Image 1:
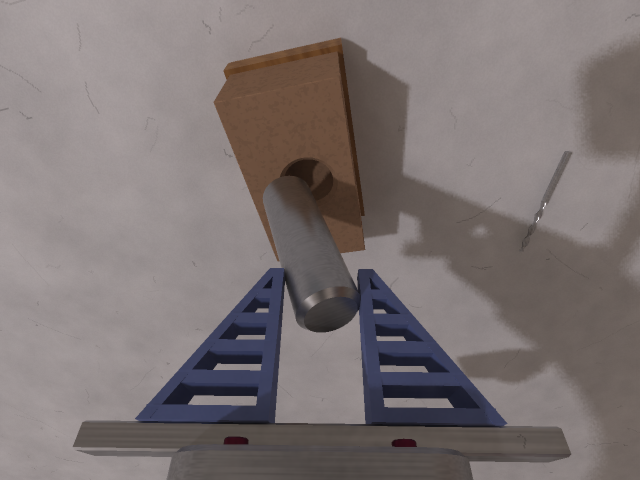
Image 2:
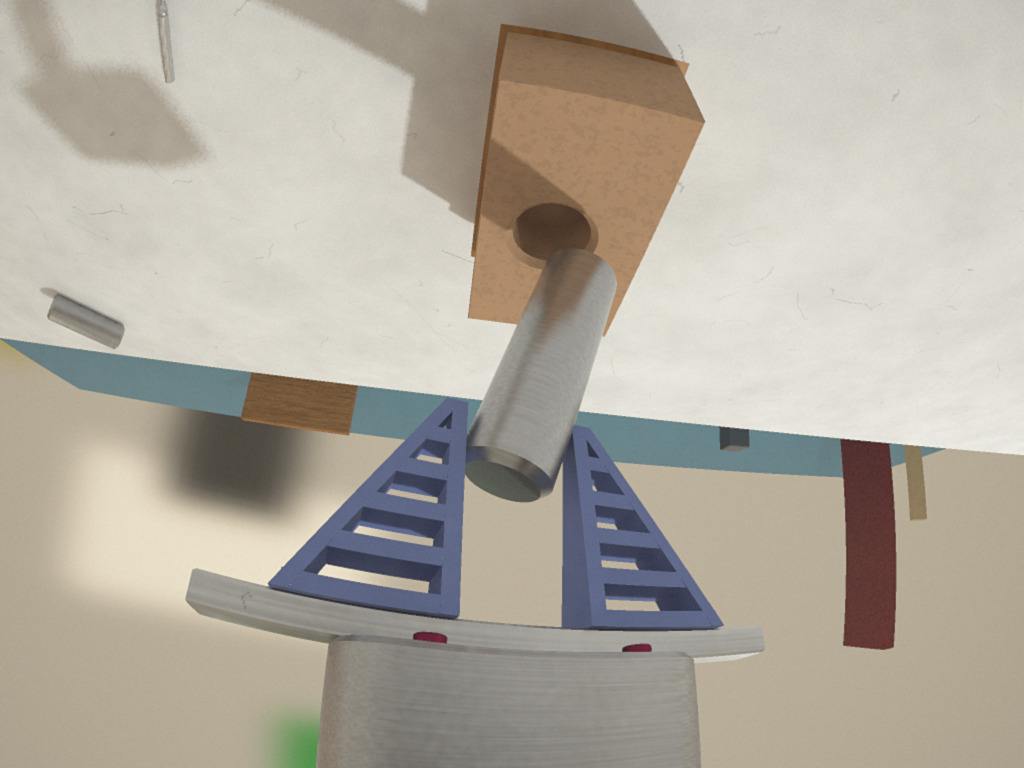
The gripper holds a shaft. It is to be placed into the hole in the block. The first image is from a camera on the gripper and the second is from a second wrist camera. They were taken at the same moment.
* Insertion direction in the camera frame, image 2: [0.06, -0.86, 0.51]
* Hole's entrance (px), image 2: (551, 238)
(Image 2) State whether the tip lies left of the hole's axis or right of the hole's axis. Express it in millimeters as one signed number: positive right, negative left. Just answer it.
+8.0
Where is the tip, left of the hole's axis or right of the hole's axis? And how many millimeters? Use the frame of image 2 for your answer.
8.0 mm right
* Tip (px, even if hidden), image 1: (286, 194)
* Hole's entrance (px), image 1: (308, 183)
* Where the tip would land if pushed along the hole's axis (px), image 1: (287, 182)
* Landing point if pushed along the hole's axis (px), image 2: (580, 249)
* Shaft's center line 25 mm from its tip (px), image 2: (556, 340)
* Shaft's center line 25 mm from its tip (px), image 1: (299, 231)
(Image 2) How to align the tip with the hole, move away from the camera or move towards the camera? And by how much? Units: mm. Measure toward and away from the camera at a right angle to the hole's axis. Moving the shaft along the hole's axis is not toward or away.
4.6 mm towards
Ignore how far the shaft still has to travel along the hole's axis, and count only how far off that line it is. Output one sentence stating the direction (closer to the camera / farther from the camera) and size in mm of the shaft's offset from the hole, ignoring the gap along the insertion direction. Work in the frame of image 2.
The shaft is 4.6 mm farther from the camera.
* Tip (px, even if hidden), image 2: (581, 274)
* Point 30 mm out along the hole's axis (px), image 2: (550, 323)
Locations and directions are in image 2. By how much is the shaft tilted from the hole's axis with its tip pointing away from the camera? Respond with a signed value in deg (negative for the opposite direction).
+6.2
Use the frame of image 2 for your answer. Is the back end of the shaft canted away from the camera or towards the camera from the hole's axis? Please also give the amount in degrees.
6.2° towards
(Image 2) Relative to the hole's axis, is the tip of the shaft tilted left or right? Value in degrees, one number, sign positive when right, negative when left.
+15.2
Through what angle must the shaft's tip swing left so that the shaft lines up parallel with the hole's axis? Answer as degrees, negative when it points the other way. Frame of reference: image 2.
+15.2
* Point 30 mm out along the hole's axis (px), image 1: (306, 228)
